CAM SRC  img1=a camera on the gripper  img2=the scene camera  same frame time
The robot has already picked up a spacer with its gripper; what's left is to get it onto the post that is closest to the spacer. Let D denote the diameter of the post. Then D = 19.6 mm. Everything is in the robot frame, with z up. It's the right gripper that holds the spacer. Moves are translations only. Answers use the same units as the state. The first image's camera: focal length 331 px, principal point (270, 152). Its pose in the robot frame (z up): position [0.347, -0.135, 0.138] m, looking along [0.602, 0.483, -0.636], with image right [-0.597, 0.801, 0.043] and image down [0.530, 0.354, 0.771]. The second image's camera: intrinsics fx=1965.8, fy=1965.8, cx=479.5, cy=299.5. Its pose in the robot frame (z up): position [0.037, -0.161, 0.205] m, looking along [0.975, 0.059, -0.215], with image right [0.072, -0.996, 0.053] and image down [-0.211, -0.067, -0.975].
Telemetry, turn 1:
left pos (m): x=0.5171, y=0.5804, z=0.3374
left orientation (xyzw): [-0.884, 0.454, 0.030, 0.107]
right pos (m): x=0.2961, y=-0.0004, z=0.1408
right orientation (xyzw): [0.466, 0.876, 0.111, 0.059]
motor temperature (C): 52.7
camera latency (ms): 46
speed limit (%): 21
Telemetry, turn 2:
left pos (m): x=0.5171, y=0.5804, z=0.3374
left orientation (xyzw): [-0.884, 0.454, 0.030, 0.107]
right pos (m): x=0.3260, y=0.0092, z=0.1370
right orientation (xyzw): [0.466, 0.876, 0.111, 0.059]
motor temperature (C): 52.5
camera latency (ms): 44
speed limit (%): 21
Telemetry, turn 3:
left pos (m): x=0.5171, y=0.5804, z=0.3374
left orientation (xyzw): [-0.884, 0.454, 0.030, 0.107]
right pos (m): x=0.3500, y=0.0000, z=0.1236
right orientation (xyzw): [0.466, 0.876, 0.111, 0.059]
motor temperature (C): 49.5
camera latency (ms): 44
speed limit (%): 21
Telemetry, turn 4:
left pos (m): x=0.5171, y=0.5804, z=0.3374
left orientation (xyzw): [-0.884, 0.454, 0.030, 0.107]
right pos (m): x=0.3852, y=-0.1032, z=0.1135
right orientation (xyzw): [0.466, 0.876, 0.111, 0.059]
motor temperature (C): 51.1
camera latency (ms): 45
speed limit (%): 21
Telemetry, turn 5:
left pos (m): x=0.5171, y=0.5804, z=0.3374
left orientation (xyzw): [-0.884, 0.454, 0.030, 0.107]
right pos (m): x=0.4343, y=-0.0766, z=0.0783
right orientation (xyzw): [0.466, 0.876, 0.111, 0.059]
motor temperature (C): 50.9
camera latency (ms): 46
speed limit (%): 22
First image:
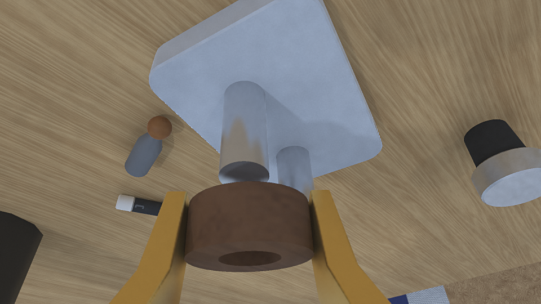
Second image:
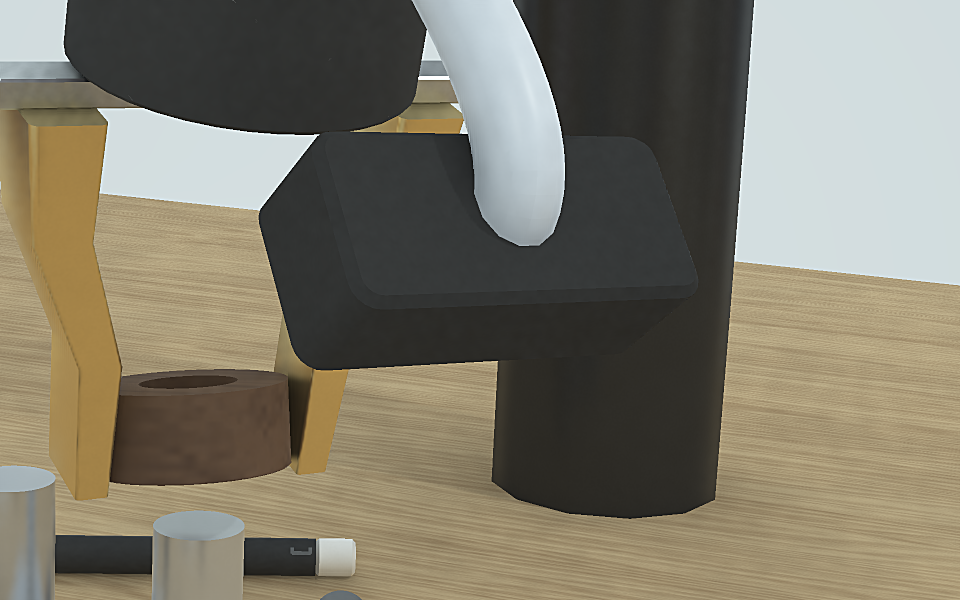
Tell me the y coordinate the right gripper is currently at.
-0.0766 m
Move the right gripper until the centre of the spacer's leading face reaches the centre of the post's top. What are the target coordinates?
x=0.4356, y=-0.0781, z=0.0650
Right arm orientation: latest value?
[0.466, 0.876, 0.111, 0.059]
